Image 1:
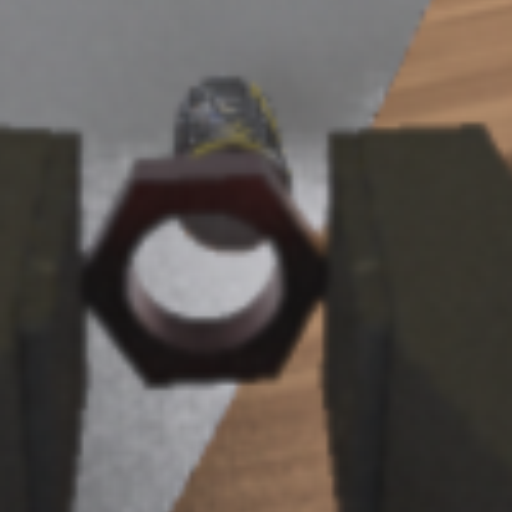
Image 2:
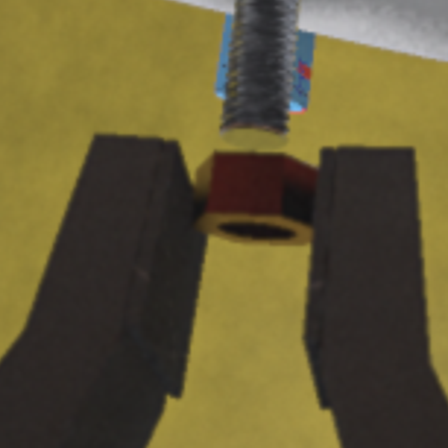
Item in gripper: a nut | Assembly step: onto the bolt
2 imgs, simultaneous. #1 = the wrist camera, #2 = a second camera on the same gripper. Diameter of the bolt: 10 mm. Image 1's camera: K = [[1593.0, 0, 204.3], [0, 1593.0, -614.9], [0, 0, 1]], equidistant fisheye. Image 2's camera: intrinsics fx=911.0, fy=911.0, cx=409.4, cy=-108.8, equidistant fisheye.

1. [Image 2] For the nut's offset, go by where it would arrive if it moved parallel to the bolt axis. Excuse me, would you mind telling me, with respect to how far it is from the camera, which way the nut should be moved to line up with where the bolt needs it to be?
Farther from the camera

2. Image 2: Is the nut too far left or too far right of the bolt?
right

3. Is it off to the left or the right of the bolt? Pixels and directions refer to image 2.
right

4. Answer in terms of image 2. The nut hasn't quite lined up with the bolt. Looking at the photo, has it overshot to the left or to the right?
It has overshot to the right.
